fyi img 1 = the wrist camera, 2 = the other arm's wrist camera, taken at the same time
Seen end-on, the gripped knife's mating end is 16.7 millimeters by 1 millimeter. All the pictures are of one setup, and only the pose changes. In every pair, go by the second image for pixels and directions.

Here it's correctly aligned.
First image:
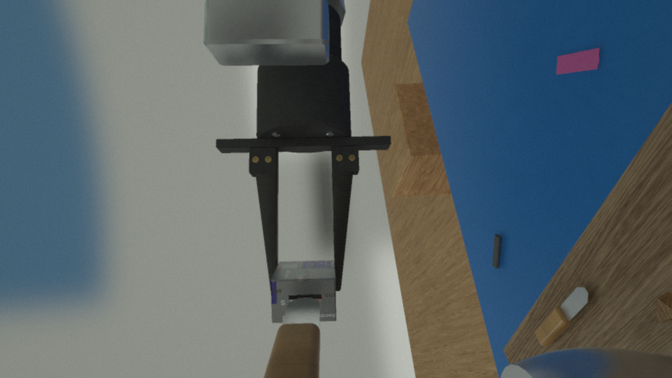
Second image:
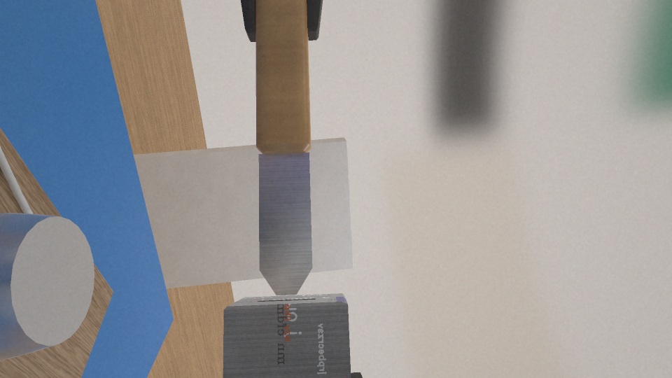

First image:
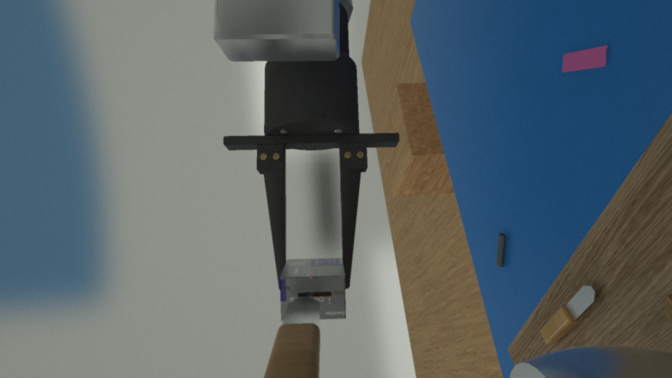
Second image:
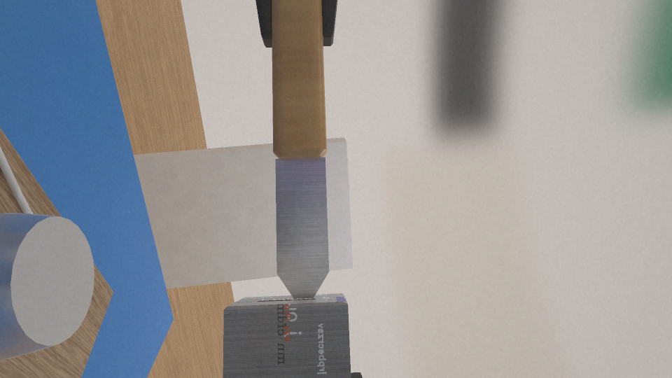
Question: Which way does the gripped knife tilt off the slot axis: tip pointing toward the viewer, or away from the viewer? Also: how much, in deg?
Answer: 0°
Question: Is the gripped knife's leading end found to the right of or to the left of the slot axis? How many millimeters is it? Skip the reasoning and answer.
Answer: 5.4 mm right
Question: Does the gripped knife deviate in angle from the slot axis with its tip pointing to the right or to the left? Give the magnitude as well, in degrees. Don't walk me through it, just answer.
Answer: 0°
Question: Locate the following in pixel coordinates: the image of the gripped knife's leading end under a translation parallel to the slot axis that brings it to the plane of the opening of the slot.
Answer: (303, 298)
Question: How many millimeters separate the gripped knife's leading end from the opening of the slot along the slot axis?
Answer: 0.2 mm

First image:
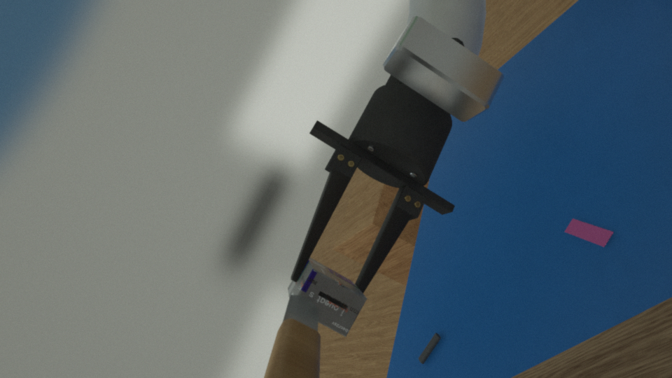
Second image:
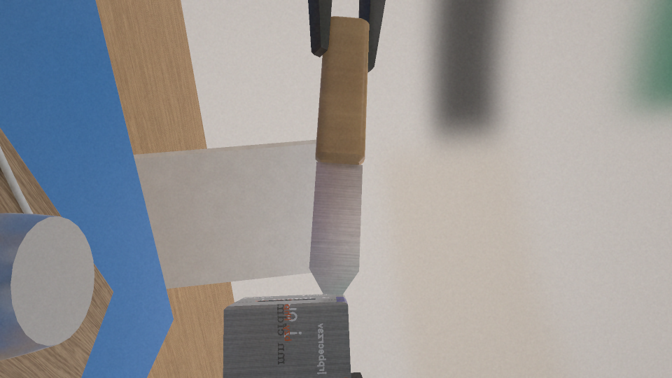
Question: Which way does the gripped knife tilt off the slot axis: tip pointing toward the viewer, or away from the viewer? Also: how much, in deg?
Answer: 6° toward
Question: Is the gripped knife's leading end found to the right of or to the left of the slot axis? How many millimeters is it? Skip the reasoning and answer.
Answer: 14.7 mm right
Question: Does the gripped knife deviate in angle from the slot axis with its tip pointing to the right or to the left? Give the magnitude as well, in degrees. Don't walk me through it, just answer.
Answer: 6° left
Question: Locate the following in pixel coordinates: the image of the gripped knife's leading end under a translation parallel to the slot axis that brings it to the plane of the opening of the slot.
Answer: (332, 296)
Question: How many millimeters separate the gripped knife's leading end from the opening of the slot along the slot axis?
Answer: 0.5 mm

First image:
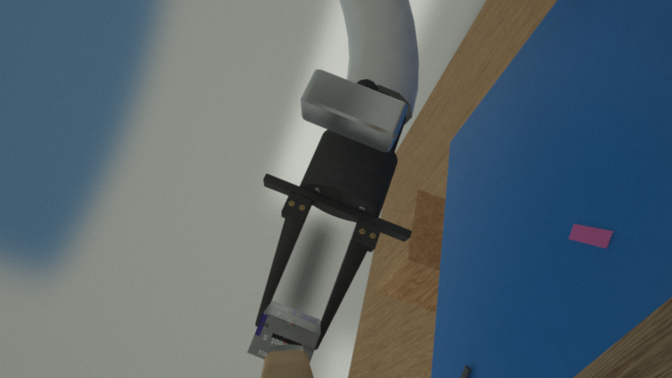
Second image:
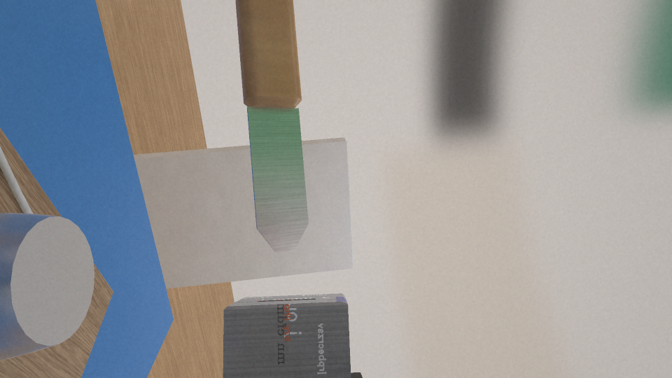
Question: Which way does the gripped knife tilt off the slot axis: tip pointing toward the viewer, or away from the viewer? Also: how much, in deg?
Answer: 7° away
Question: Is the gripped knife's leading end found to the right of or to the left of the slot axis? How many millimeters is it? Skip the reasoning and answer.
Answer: 0.2 mm left
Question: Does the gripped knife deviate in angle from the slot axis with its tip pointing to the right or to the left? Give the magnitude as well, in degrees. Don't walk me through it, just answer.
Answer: 4° right
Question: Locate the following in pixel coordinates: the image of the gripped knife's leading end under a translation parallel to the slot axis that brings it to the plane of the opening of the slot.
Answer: (286, 300)
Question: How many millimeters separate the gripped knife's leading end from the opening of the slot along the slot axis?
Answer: 15.0 mm

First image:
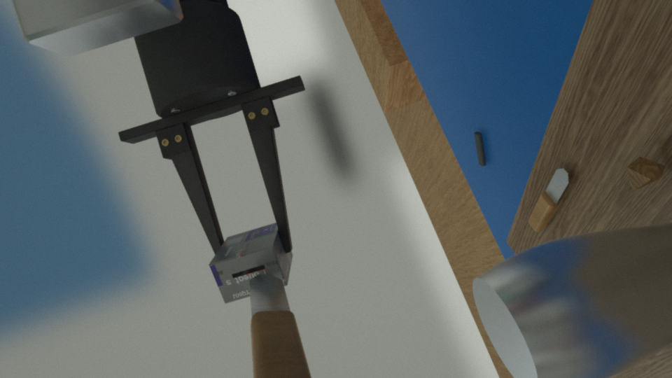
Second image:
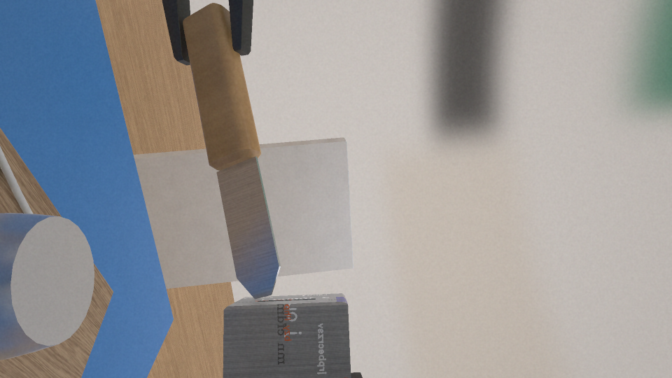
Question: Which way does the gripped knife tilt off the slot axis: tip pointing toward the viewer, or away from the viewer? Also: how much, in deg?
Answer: 4° toward
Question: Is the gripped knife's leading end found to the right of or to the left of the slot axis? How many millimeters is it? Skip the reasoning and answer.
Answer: 7.3 mm left
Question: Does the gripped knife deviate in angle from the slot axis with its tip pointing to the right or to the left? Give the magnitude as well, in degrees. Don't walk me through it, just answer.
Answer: 11° right
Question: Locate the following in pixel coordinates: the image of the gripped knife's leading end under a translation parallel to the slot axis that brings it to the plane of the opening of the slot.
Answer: (263, 299)
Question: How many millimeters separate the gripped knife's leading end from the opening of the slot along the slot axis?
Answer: 0.8 mm
